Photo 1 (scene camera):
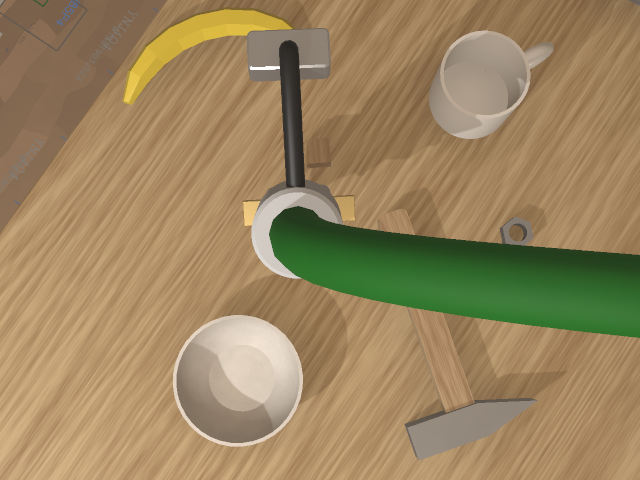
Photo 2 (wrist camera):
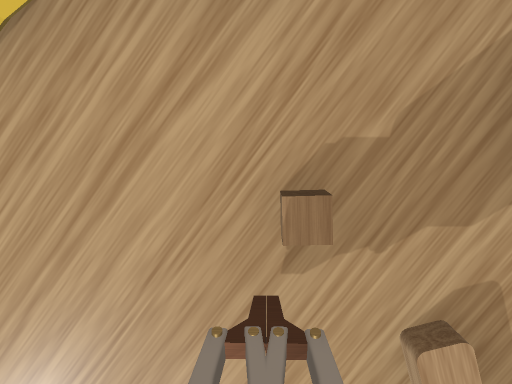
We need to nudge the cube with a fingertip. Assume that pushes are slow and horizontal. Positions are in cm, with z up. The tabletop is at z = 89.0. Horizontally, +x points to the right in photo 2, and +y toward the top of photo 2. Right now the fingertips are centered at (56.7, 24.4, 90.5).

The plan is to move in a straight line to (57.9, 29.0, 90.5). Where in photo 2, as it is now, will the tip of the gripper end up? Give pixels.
(293, 208)

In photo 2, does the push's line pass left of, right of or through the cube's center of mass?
Left of it

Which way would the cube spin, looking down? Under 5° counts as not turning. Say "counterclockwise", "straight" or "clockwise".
clockwise
